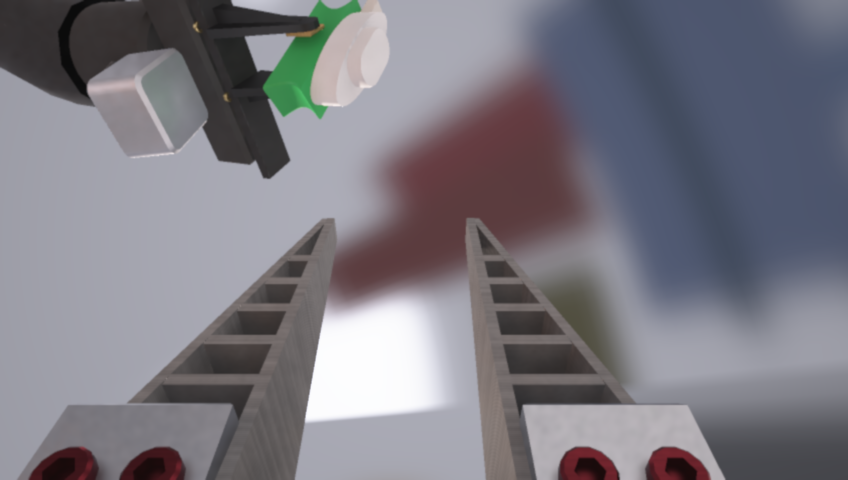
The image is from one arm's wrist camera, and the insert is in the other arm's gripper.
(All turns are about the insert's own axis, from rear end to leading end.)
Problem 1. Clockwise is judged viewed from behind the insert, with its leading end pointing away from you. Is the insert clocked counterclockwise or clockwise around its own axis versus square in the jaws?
clockwise

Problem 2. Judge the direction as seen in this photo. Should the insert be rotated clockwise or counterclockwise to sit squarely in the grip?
clockwise

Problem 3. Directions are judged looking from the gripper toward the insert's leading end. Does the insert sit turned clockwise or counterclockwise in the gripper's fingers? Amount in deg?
clockwise, 20 degrees
